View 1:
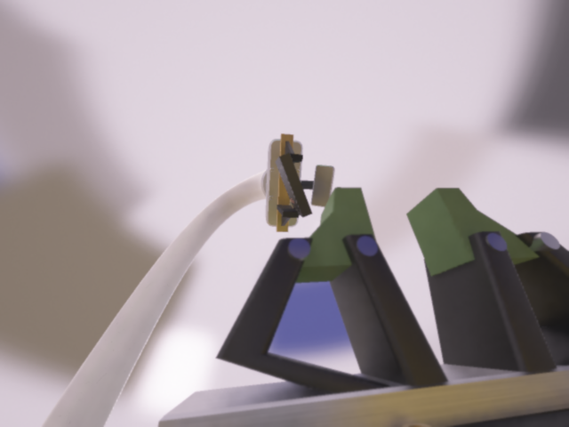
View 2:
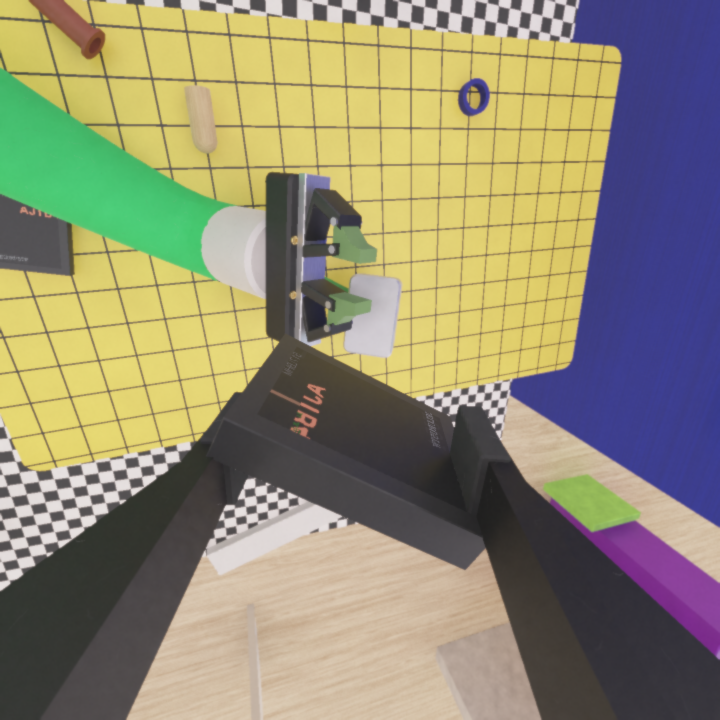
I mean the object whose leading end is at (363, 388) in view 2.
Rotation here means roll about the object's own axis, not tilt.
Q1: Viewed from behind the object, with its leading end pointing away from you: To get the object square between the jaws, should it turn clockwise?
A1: No
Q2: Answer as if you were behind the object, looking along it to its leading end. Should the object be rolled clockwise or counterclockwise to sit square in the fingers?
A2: Counterclockwise
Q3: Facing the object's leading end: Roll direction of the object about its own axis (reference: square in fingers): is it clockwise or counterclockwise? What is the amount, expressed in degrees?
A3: 24.7 degrees counterclockwise
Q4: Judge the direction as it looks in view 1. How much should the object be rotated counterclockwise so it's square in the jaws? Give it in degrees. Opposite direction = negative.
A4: -24.7
